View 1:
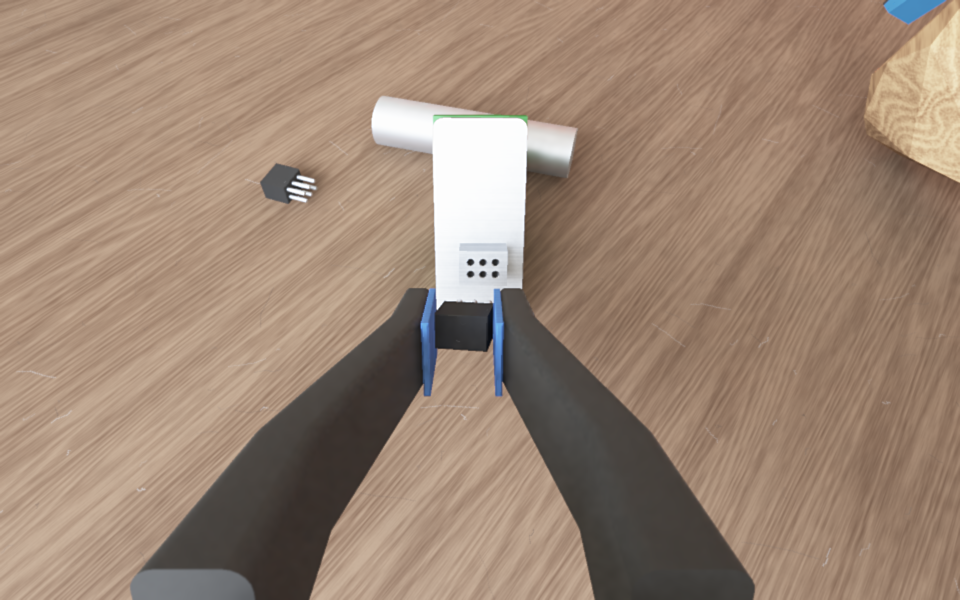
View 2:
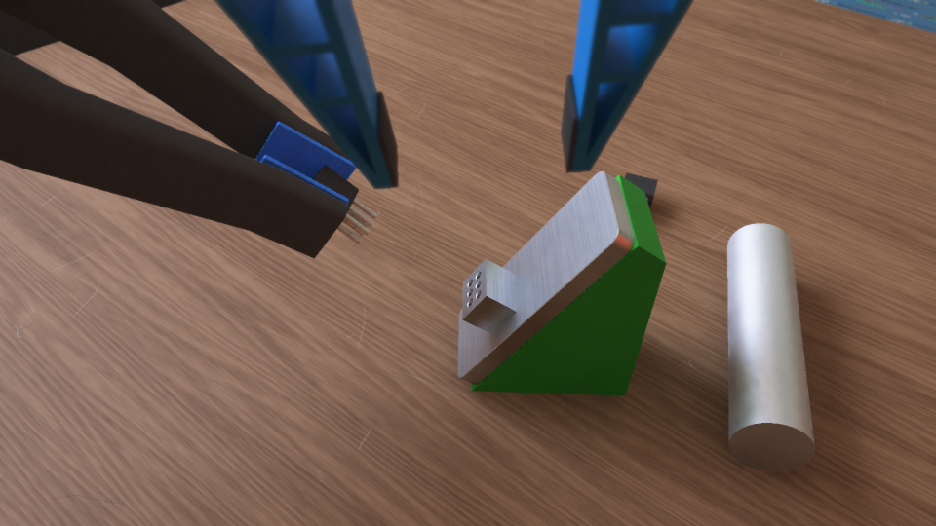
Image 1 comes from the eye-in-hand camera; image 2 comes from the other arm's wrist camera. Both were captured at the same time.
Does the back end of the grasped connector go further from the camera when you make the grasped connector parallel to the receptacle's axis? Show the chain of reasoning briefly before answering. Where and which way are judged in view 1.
Tip at [474, 309]
20 mm back along its center line: [463, 328]
If it were straight, that would be at [474, 332]
The difference has a component of 3.6 px nearer to the camera
At about 3.01 px/mm, that's 3.6 / 3.01 = 1.2 mm
Its back end leans asin(1.2 / 20) = 3° that way, so its tip points further from the camera
Answer: Yes
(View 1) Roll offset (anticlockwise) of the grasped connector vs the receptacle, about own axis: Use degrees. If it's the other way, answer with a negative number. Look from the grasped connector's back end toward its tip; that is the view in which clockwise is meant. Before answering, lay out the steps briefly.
Across its tip, its midline runs from [457, 308] to [491, 310]
Matched to the receptacle, that would run from [457, 308] to [491, 310]
So it's rolled about 0°
Answer: 0
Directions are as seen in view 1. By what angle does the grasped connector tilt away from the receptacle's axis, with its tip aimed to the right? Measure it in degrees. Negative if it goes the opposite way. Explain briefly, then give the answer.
Tip at [474, 309]
20 mm back along its center line: [463, 328]
If it were straight, that would be at [474, 332]
The difference has a component of 10.8 px to the left
At about 3.26 px/mm, that's 10.8 / 3.26 = 3.3 mm
Its back end leans asin(3.3 / 20) = 9° that way, so its tip points to the right
Answer: 9
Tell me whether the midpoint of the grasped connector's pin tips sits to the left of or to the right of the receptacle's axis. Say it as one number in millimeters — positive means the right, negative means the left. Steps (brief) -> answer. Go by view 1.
Tip at [474, 309], receptacle at [483, 268]
Gap along the axis ≈ 44.4 mm
Pushed straight in, it lands at [475, 270]
Its miss has a component of 7.5 px to the left
Scale that way ≈ 2.45 px/mm
Offset = 7.5 / 2.45 = 3.1 mm
Answer: -3.1
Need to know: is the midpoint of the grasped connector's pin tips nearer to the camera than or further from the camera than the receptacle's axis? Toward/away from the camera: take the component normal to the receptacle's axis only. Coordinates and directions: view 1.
Further
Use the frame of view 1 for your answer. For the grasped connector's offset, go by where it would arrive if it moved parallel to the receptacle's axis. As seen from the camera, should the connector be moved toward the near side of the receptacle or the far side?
near
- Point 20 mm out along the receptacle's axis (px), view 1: [483, 284]
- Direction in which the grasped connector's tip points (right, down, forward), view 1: [0.17, -0.28, 0.95]
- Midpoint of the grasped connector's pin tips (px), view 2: [367, 229]
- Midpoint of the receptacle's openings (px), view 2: [474, 288]
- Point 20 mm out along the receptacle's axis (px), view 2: [428, 264]
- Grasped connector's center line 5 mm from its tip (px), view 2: [356, 220]
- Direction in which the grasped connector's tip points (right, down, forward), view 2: [0.77, 0.58, 0.28]
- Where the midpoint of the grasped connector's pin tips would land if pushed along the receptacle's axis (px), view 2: [472, 284]
